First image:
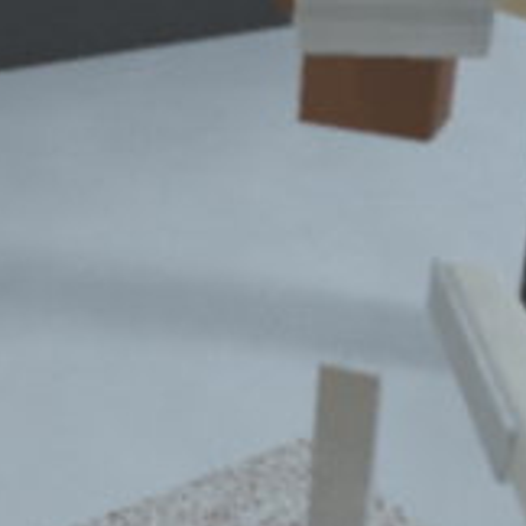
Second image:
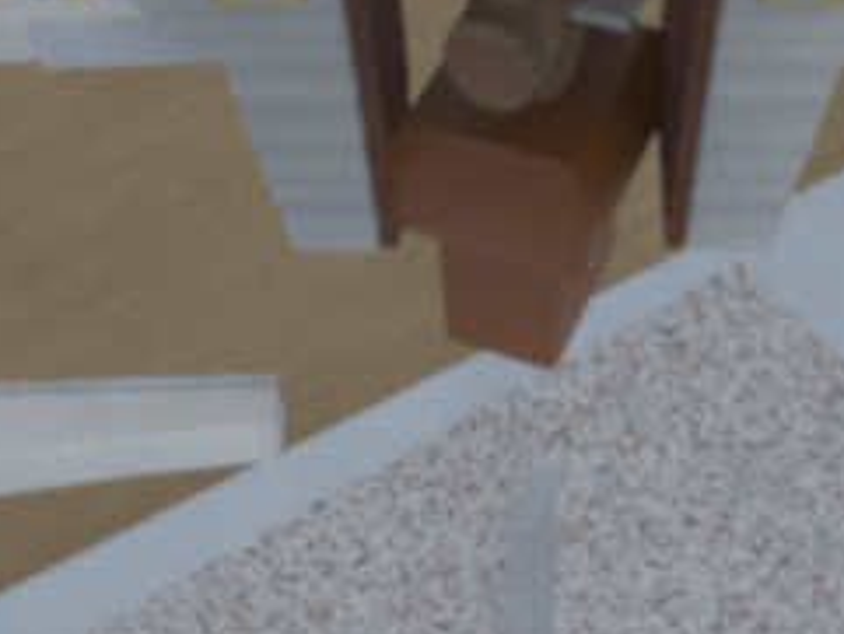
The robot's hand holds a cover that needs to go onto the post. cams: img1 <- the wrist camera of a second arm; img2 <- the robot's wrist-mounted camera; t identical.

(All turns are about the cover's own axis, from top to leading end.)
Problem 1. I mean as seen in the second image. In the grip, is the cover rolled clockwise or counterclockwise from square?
Clockwise
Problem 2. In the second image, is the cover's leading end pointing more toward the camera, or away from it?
Away
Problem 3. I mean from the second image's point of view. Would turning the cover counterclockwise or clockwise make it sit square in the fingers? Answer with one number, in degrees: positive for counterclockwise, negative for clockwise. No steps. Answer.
22
